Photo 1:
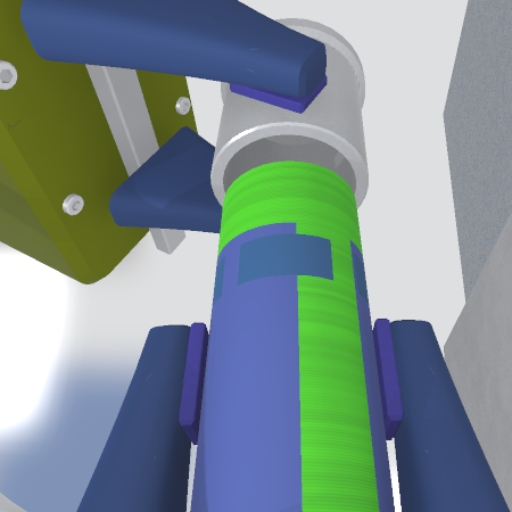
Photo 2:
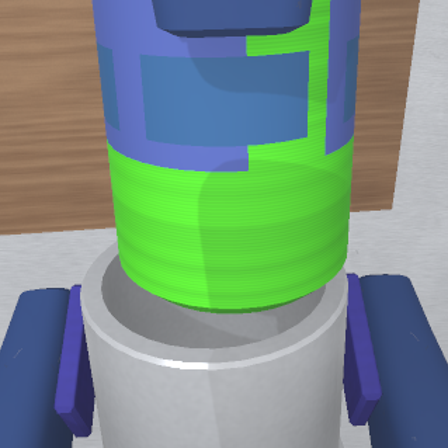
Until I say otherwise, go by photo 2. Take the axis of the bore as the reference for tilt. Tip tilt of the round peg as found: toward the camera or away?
As found, the tip is tilted 2° toward the camera.

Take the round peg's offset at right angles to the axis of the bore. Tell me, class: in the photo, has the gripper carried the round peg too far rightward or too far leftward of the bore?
It has carried it too far rightward.
